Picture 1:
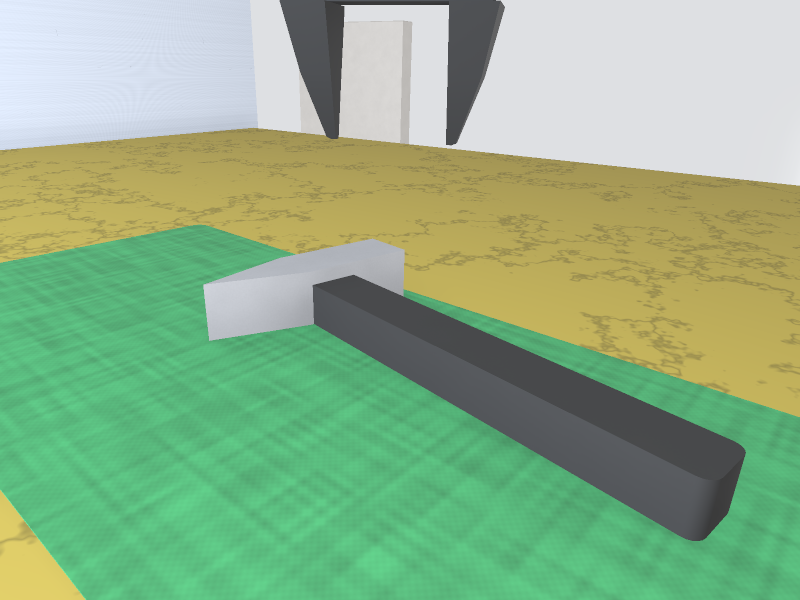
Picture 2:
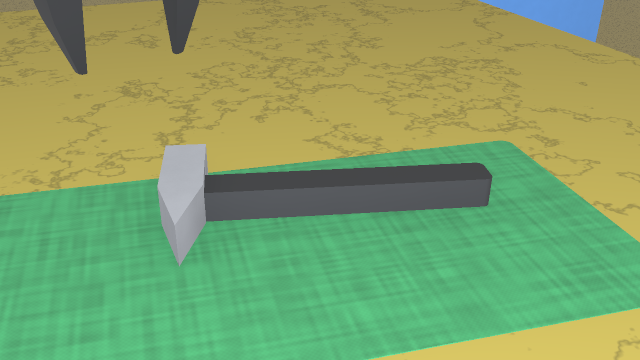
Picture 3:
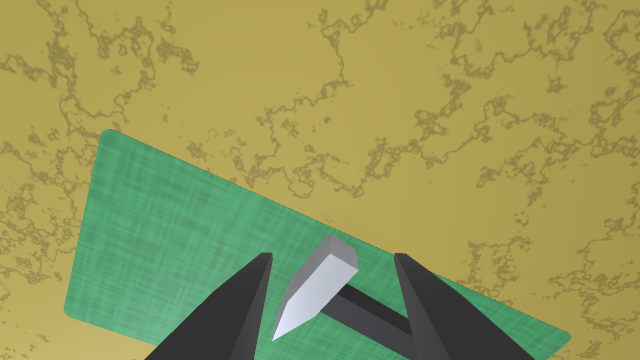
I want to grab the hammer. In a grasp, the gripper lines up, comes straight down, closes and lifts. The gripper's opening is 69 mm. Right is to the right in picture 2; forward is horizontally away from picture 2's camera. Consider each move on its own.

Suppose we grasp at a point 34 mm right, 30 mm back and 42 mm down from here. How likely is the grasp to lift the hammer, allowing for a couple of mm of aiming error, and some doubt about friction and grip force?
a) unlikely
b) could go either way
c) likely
a

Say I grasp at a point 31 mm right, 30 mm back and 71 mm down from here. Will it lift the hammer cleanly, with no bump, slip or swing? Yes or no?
No

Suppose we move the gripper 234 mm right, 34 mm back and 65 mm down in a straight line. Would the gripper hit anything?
Yes.
